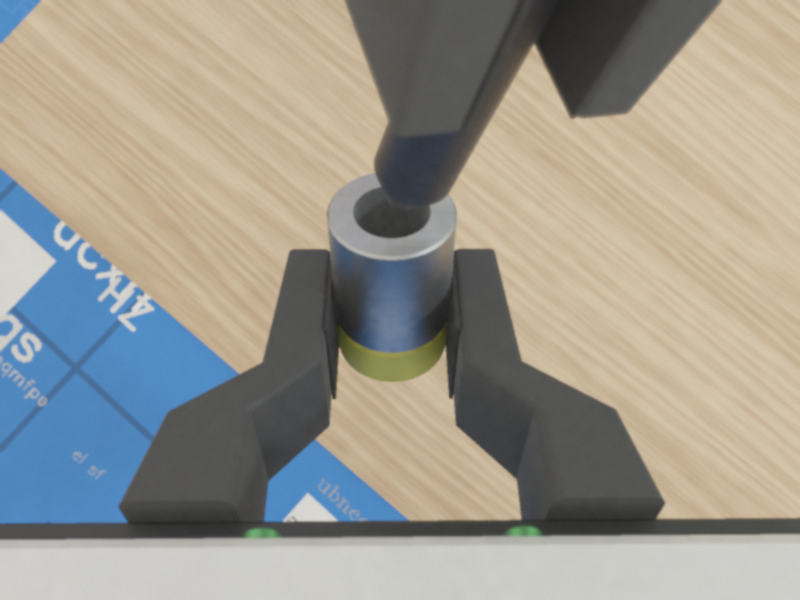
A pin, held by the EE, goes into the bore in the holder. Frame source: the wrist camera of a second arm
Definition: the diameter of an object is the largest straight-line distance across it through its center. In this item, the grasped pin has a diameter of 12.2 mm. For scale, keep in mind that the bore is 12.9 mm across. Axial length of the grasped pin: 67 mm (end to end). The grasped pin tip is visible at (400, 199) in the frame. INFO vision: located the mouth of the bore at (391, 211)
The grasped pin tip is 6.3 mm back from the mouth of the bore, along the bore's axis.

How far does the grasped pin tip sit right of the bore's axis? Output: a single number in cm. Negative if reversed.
0.14
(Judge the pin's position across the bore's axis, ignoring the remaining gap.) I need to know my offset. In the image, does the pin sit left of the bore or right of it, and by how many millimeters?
Right of it, 1.4 mm
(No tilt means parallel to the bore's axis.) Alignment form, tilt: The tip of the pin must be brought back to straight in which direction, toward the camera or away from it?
The tip must be brought back 13° toward the camera.
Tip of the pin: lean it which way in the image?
Right
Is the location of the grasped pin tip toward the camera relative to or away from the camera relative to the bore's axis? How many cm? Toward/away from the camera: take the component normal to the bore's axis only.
Toward, 0.43 cm
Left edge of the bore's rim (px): (353, 211)
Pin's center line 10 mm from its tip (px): (419, 159)
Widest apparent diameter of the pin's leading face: 27 px
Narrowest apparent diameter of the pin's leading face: 21 px
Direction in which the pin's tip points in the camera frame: [-0.27, 0.45, 0.85]
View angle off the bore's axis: 48°
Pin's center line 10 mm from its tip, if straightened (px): (400, 146)
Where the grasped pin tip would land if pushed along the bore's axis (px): (400, 229)
